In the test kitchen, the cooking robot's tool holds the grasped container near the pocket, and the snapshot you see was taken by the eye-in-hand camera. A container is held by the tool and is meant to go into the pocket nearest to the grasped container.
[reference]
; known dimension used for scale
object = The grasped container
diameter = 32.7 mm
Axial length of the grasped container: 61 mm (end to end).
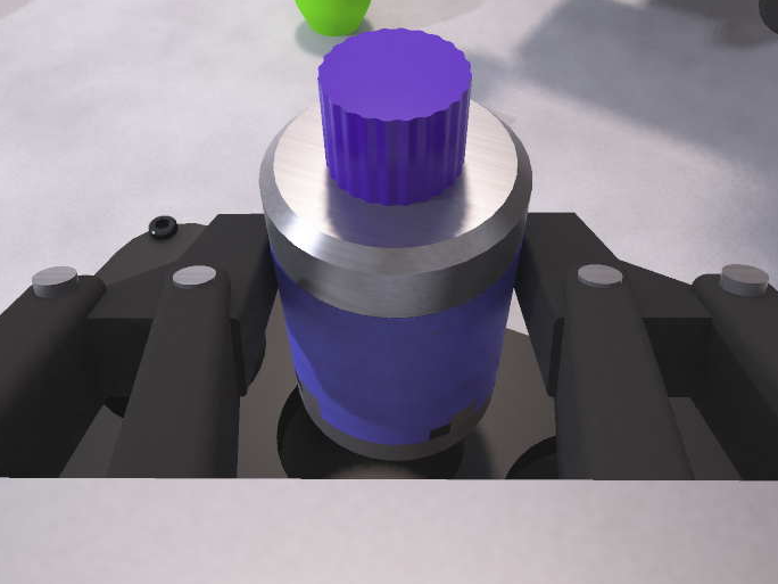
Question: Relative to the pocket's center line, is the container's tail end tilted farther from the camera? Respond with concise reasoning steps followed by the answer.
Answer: If it were straight, the container would be seen about 34° from end-on
It's seen about 31° from end-on
Its tail end leans 34 - 31 = 3° closer to the camera, so its bottom points farther from the camera
Final answer: No
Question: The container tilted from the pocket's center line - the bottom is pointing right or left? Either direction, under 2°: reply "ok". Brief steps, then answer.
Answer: Bottom at [396, 374]
50 mm back along its center line: [394, 149]
If it were straight, that would be at [397, 137]
The difference has a component of 3.1 px left
At about 8.47 px/mm, that's 3.1 / 8.47 = 0.4 mm
Its tail end leans asin(0.4 / 50) = 0° that way
Final answer: ok
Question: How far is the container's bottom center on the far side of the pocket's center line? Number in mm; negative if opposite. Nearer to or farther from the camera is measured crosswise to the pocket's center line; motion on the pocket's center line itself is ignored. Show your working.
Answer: Bottom at [396, 374], pocket at [371, 429]
Gap along the axis ≈ 13.1 mm
Pushed straight in, it lands at [395, 415]
Its miss has a component of 13.6 px farther from the camera
Scale that way ≈ 4.91 px/mm
Offset = 13.6 / 4.91 = 2.8 mm
Final answer: 2.8
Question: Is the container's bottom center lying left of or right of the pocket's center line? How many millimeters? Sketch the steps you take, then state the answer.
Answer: Bottom at [396, 374], pocket at [371, 429]
Gap along the axis ≈ 13.1 mm
Pushed straight in, it lands at [395, 415]
Its miss has a component of 24.9 px right
Scale that way ≈ 5.55 px/mm
Offset = 24.9 / 5.55 = 4.5 mm
Final answer: 4.5 mm right
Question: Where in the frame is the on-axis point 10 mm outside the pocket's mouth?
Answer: [369, 399]
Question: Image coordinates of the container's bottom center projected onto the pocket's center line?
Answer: [369, 389]
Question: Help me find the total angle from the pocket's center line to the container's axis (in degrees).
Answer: 3
